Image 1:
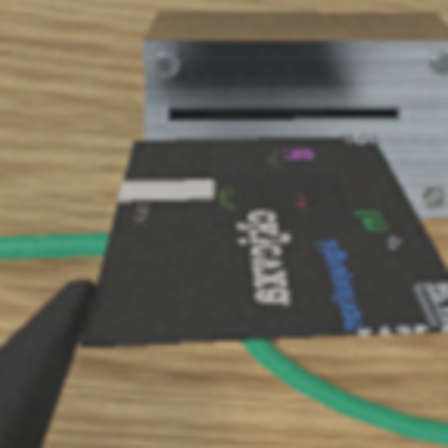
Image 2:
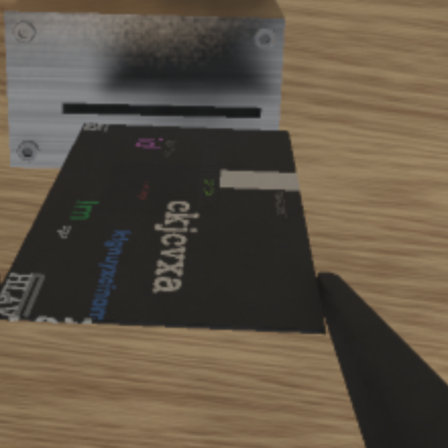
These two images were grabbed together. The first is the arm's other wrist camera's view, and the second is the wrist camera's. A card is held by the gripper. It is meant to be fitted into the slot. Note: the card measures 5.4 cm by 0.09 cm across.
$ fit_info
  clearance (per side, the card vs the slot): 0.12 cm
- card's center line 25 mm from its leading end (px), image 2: (179, 167)
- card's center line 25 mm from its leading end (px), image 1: (261, 178)
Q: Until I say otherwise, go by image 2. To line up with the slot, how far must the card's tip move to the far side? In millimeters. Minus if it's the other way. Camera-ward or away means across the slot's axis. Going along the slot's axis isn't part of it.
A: 1.3
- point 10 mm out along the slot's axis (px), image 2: (160, 122)
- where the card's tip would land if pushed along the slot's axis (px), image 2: (187, 108)
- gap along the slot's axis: 16.2 mm
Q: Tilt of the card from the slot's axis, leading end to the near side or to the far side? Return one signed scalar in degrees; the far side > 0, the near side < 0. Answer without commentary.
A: -1.5
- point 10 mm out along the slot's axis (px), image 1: (286, 127)
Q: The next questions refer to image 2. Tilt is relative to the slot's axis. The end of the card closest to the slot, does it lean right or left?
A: It leans right.
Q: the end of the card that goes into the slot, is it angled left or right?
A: right
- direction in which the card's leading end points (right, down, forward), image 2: [0.04, -0.28, 0.96]
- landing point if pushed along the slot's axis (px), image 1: (255, 117)
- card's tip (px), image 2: (186, 128)
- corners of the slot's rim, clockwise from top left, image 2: (62, 102), (261, 107), (260, 118), (62, 113)
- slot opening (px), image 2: (161, 110)
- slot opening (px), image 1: (284, 114)
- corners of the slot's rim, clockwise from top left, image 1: (167, 108), (399, 107), (399, 120), (167, 121)
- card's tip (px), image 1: (255, 139)
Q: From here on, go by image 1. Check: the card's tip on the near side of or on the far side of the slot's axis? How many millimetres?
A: 0.2 mm to the far side
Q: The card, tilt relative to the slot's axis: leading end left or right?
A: left
